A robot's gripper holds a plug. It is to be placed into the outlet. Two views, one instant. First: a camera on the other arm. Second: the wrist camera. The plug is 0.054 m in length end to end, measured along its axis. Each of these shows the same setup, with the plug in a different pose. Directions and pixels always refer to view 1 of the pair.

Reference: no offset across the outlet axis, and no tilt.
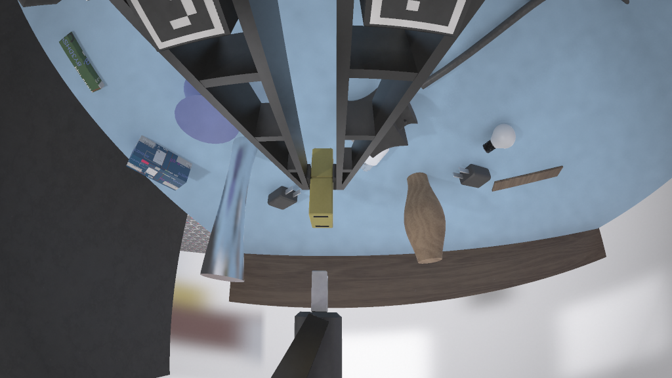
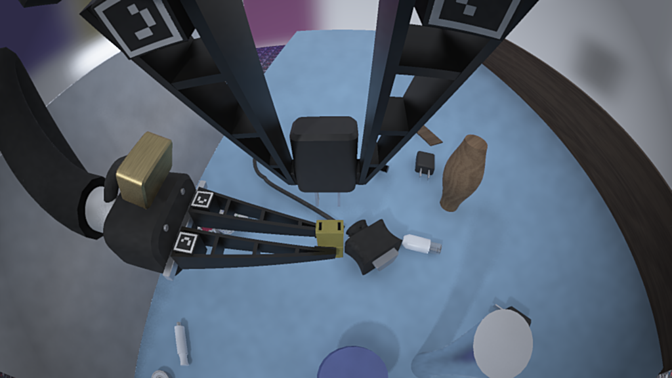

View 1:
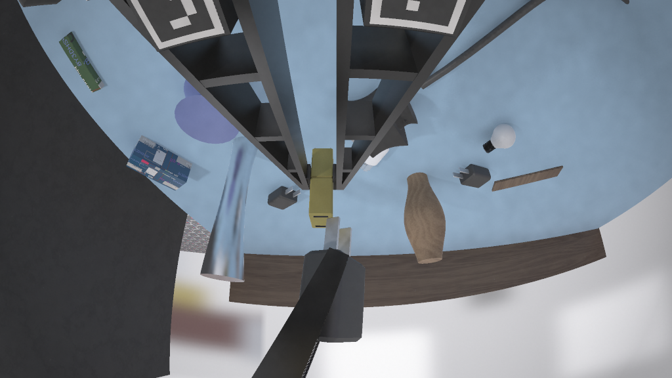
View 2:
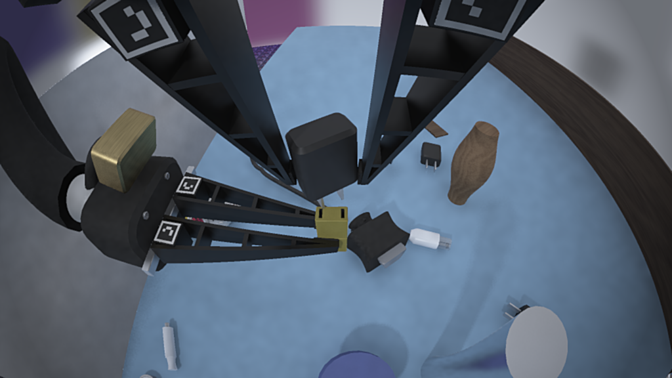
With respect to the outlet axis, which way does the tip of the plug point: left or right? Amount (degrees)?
right, 5°

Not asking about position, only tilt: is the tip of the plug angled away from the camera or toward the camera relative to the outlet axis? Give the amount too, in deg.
away, 3°

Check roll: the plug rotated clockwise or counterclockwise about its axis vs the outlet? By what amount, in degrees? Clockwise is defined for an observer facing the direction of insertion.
counterclockwise, 28°
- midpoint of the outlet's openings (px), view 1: [321, 221]
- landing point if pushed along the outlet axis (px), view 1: [339, 221]
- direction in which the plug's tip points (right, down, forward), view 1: [0.08, -0.85, 0.53]
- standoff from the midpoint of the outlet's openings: 0.9 mm

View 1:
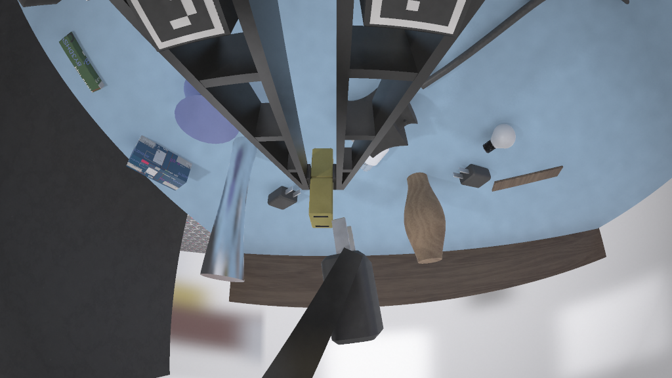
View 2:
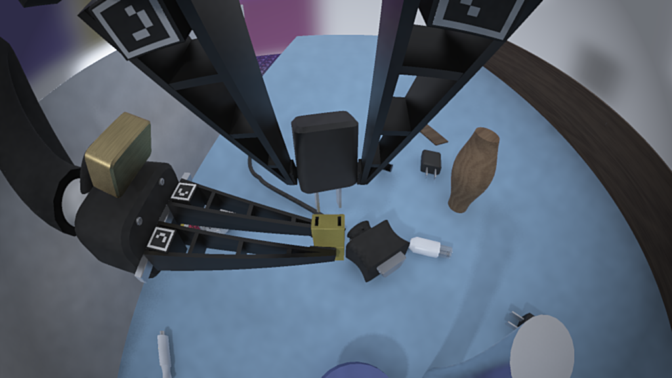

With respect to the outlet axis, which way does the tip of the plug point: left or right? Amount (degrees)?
left, 8°

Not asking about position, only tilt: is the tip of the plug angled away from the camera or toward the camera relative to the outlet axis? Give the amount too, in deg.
away, 1°

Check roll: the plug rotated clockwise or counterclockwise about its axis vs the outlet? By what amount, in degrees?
counterclockwise, 16°
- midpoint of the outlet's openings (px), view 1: [321, 221]
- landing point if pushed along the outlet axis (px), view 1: [341, 221]
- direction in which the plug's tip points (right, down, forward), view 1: [-0.14, -0.87, 0.48]
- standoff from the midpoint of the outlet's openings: 0.7 mm

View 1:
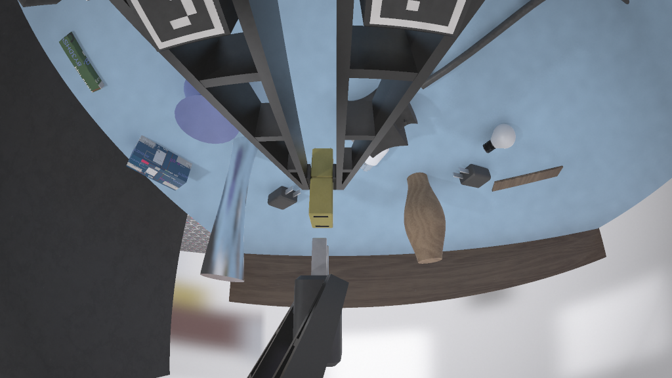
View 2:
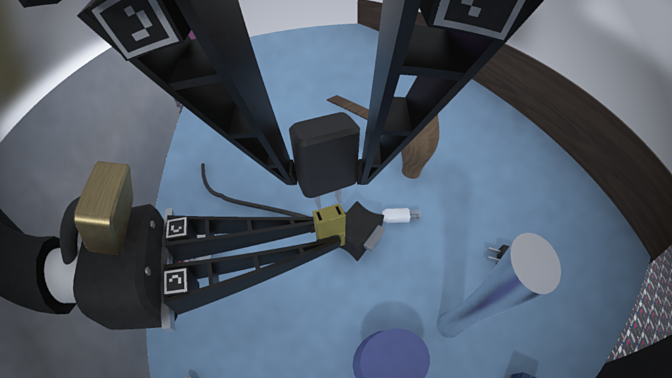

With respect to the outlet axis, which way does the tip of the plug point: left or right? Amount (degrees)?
0°

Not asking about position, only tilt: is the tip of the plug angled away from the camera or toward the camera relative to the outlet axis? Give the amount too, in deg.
0°

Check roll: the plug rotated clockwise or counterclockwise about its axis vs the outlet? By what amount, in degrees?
counterclockwise, 3°
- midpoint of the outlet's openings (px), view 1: [321, 221]
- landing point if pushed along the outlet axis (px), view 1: [321, 221]
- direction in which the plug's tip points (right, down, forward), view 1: [0.00, -0.88, 0.48]
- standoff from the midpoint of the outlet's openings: 10.2 mm
